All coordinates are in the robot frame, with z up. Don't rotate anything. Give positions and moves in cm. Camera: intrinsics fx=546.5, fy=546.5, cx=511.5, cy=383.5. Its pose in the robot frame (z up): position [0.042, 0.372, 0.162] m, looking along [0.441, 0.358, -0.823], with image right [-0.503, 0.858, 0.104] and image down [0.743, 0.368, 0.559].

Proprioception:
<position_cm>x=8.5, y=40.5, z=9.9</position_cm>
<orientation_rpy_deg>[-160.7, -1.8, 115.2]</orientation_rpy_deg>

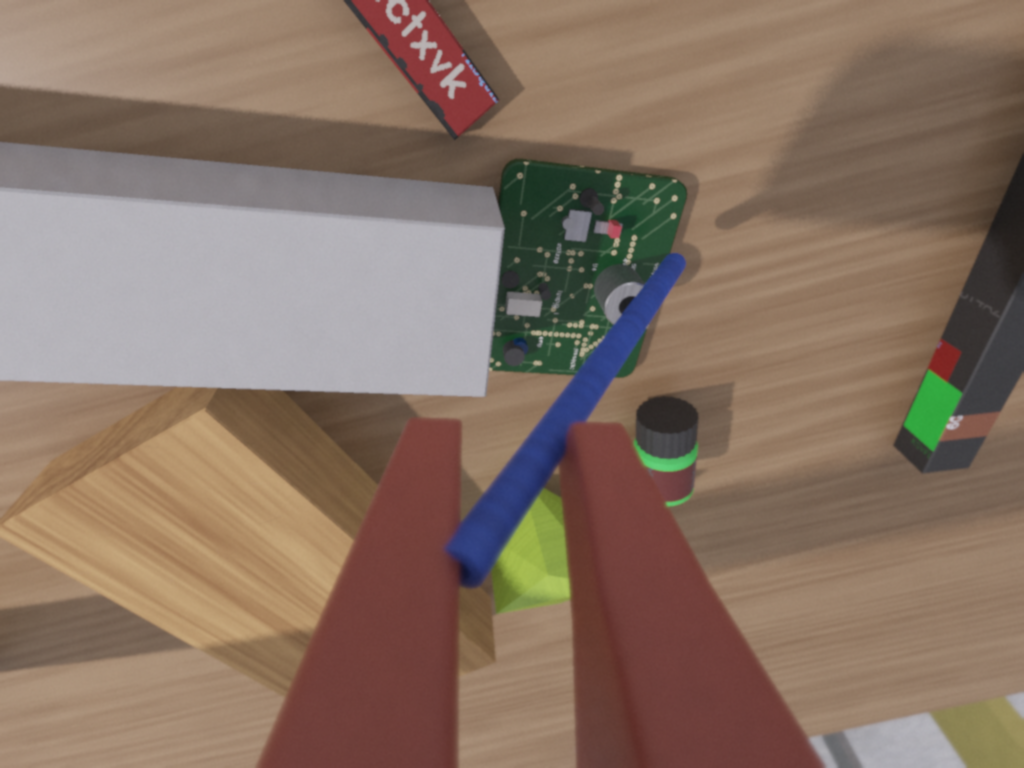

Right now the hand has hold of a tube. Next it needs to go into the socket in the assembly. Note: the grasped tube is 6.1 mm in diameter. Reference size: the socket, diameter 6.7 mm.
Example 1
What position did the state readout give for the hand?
x=8.5, y=40.5, z=9.9
